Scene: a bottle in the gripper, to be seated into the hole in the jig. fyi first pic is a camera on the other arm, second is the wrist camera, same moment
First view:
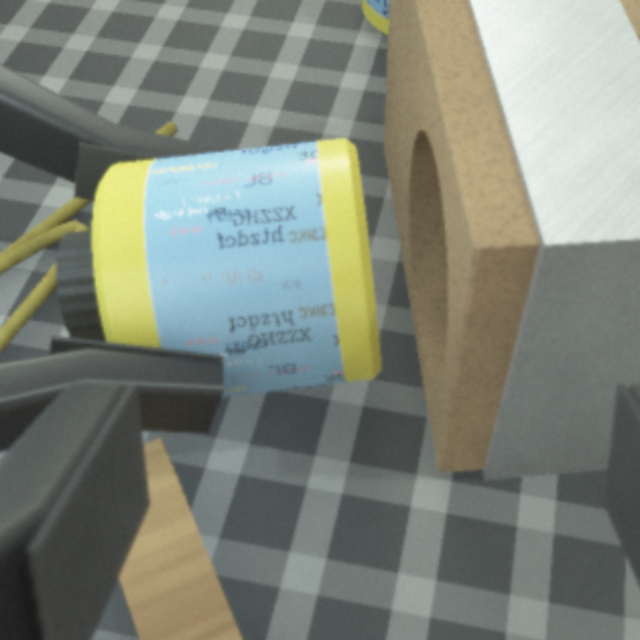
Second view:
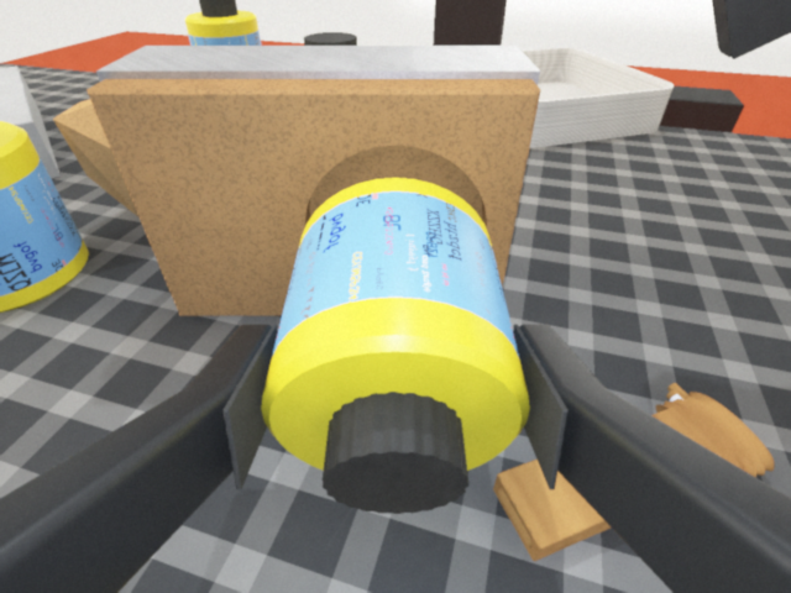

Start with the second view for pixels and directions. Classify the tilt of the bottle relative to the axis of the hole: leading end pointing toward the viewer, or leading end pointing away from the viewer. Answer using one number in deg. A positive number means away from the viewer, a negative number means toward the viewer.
-4
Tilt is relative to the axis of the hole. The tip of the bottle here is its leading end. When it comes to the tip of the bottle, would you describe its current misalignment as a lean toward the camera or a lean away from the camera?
Toward
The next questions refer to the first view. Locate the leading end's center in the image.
(367, 259)
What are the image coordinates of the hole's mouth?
(426, 255)
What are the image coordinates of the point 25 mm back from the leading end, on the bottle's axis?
(262, 271)
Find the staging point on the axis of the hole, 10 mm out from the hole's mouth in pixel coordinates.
(384, 258)
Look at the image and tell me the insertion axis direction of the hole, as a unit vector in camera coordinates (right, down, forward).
[0.99, -0.07, 0.08]
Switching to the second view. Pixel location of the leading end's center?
(395, 258)
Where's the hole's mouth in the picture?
(395, 233)
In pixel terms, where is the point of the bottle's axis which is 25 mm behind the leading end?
(395, 320)
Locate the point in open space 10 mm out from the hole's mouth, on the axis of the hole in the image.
(395, 251)
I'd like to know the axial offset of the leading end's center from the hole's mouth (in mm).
13.9 mm
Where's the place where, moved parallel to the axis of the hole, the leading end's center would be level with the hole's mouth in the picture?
(395, 234)
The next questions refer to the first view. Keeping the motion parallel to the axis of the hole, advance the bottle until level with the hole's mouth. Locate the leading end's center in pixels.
(426, 255)
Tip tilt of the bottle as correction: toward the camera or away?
As correction, the tip should be tilted 3° away from the camera.
